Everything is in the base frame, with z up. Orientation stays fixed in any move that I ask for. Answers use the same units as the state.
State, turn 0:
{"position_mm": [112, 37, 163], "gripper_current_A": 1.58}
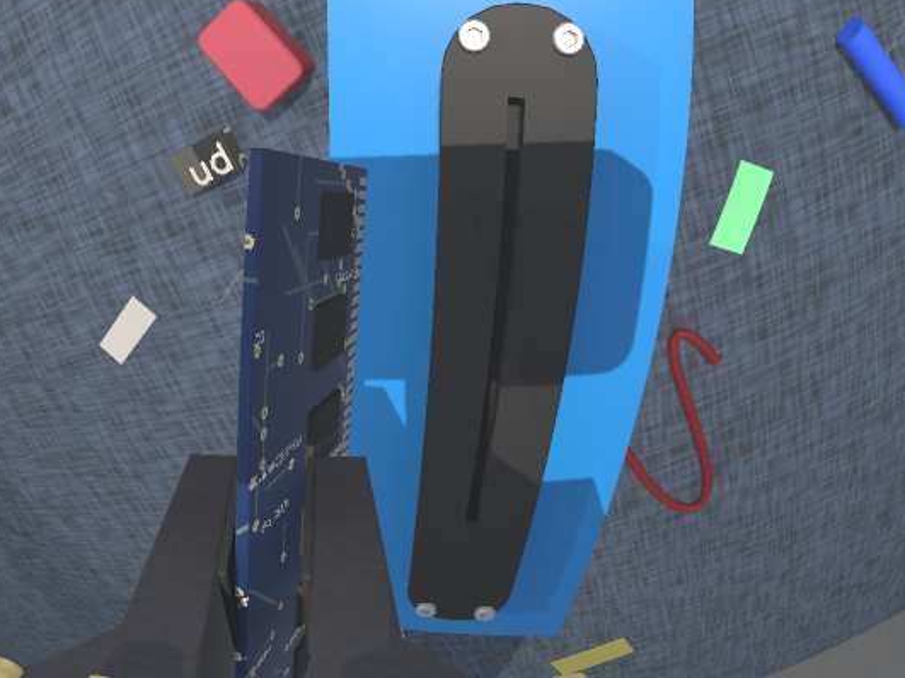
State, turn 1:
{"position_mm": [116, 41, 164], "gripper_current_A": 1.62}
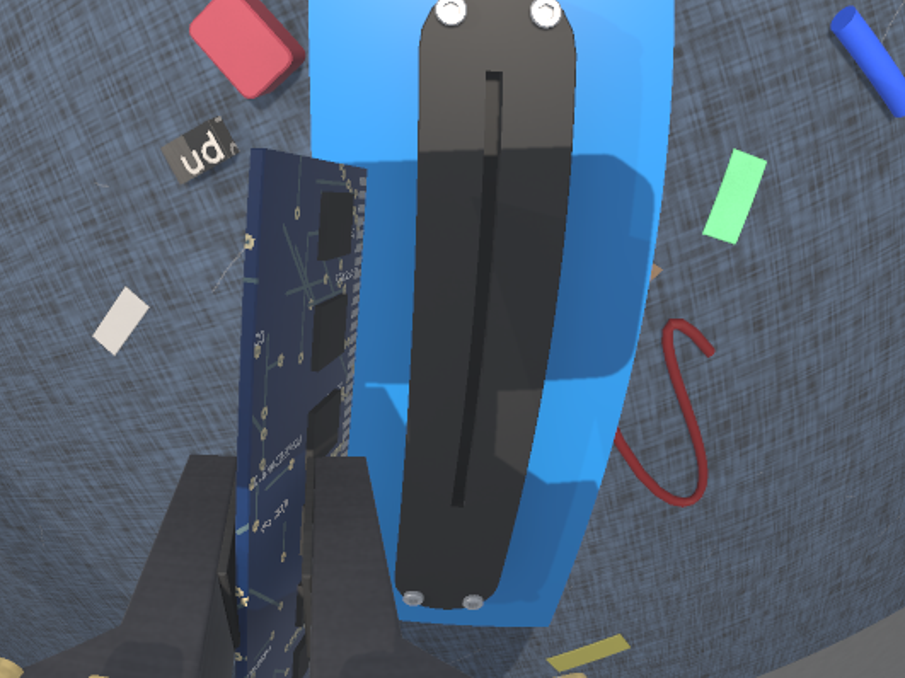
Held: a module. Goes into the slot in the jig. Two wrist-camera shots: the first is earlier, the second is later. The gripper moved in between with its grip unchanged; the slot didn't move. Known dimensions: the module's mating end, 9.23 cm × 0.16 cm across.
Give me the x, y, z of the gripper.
[116, 41, 164]
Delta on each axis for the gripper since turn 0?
[4, 4, 1]
